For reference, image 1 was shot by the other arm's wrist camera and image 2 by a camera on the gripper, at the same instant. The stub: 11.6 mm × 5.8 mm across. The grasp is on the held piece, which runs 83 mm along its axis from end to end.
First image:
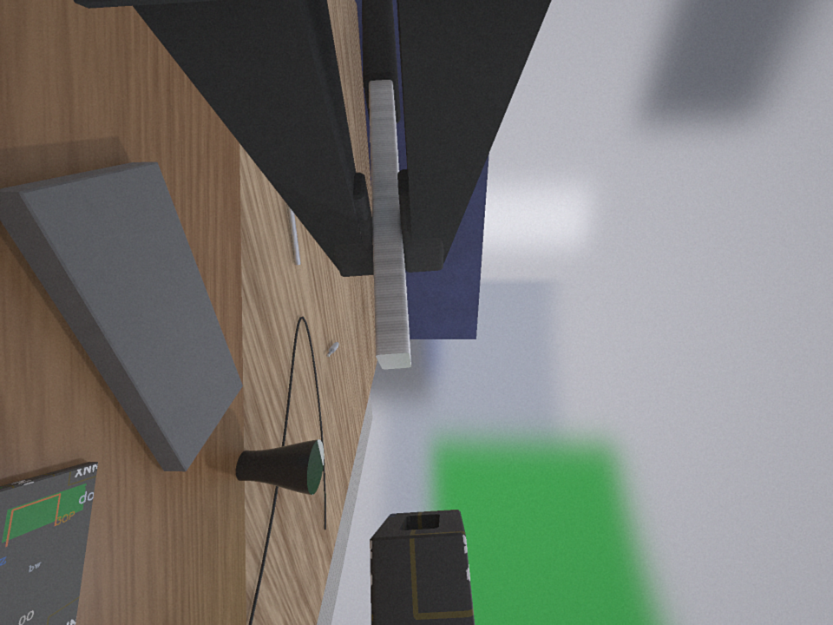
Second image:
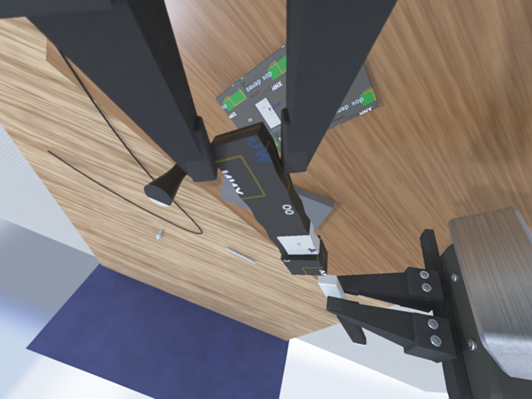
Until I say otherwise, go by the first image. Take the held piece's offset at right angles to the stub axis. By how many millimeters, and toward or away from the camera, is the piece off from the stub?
3 mm away from the camera.
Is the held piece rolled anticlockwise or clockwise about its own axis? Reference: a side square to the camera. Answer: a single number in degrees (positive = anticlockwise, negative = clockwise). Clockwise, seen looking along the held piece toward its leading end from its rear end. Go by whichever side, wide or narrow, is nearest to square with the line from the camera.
4.4
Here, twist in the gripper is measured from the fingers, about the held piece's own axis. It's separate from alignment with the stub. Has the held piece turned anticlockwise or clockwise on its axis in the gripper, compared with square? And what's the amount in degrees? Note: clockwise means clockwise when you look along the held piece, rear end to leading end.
Clockwise, 17.7°
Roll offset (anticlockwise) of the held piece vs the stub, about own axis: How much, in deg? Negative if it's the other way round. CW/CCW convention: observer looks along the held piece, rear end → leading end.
3.4
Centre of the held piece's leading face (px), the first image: (421, 521)
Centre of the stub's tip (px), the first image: (394, 361)
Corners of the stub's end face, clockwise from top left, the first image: (375, 355), (409, 352), (411, 367), (382, 369)
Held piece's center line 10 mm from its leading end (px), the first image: (425, 596)
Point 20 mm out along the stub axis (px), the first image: (400, 482)
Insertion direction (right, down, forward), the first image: [-0.07, -0.93, 0.36]
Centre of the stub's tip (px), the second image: (326, 279)
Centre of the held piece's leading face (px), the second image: (309, 263)
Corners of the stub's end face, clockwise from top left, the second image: (318, 273), (336, 275), (336, 284), (317, 282)
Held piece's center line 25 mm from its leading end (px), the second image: (295, 238)
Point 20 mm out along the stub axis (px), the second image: (318, 264)
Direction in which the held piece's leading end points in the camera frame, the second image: [0.40, 0.65, 0.64]
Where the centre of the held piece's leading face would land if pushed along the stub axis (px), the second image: (321, 283)
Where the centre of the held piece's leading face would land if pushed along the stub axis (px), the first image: (411, 364)
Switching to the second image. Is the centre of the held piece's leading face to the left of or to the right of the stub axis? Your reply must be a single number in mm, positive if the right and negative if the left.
-4
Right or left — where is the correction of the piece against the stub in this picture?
Right
